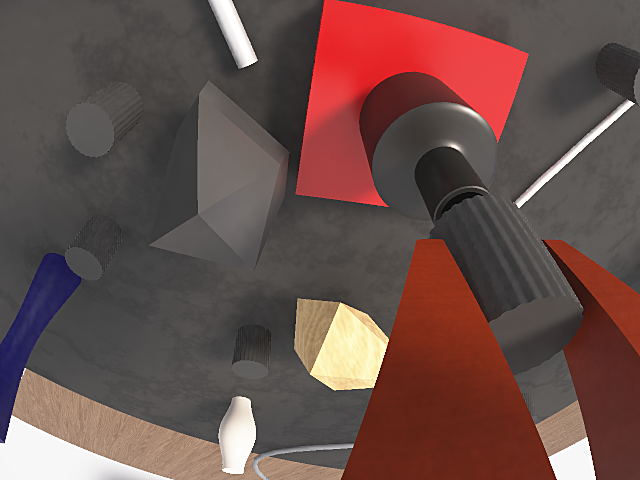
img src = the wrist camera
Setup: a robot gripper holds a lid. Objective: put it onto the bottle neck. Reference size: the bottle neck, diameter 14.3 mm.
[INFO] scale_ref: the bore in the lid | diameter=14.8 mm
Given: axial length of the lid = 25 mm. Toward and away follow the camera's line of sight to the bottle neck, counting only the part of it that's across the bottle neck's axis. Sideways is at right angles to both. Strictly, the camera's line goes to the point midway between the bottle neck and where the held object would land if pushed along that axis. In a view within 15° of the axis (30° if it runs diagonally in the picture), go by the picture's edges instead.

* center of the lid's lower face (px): (477, 239)
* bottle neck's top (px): (465, 215)
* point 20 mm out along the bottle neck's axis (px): (499, 283)
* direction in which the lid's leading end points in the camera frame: [0.01, -0.62, 0.78]
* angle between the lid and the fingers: 0°
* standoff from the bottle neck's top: 8 mm
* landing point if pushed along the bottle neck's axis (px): (464, 215)
